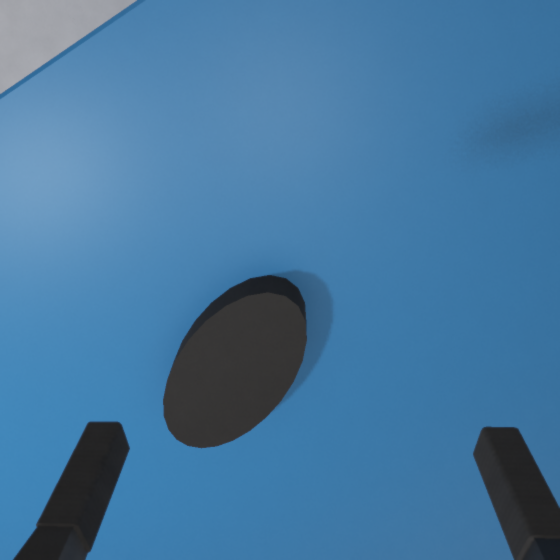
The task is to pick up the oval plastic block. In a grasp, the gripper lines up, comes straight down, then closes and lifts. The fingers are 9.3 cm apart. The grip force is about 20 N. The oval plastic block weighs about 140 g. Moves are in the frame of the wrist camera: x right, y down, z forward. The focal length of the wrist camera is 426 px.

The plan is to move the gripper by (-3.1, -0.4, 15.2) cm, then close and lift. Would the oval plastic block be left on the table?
No
